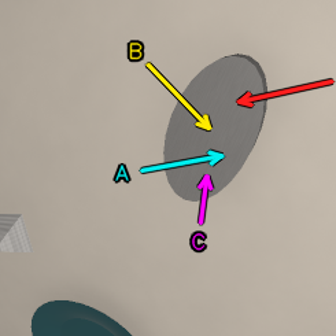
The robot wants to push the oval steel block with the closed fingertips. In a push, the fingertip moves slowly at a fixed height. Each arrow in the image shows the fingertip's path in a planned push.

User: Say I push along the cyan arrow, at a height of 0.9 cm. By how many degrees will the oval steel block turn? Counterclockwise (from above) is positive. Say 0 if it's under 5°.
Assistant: 28
